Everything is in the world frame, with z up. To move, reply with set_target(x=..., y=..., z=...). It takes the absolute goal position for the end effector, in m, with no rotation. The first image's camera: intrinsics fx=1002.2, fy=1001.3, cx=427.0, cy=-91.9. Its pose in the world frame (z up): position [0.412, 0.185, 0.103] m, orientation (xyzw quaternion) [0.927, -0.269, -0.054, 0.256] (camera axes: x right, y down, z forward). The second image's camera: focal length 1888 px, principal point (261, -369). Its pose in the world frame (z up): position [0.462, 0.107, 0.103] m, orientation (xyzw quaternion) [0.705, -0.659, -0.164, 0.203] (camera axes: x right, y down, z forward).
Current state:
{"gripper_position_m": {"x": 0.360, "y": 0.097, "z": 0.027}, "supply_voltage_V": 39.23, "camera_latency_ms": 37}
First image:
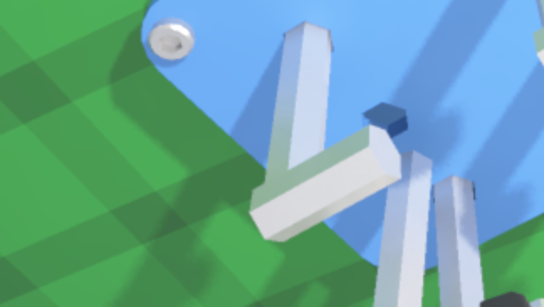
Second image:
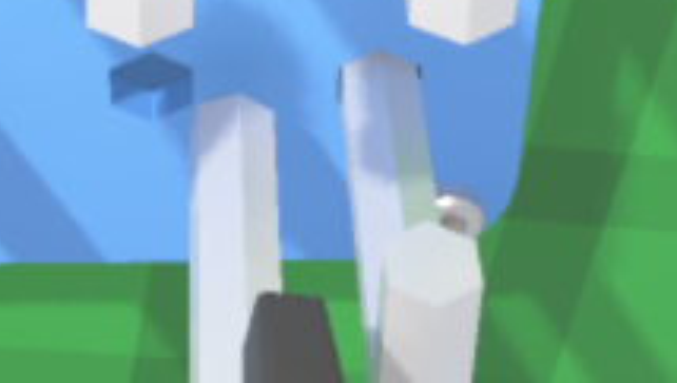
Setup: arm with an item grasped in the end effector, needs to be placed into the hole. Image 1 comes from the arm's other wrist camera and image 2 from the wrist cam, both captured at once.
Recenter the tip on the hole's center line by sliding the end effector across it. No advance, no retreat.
set_target(x=0.359, y=0.103, z=0.027)

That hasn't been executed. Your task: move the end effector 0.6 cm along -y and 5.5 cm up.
set_target(x=0.360, y=0.091, z=0.082)
